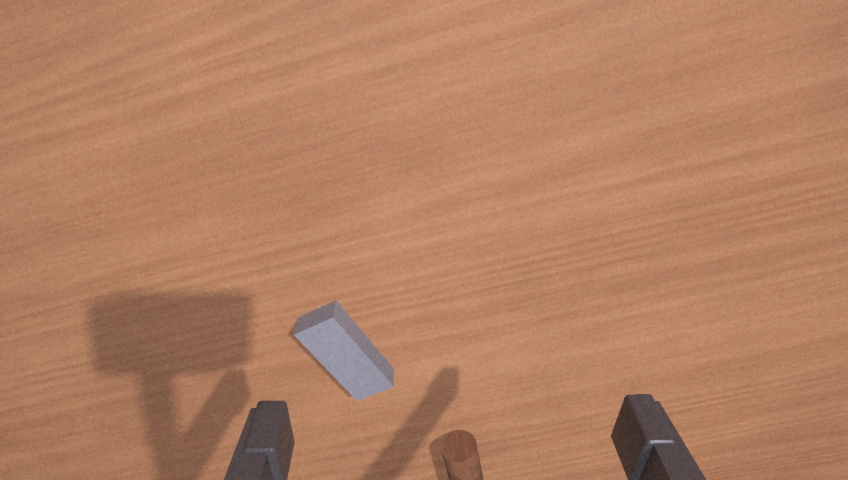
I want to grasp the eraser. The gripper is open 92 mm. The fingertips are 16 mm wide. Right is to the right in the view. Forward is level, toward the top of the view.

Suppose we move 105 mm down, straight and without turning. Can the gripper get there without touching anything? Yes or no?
No
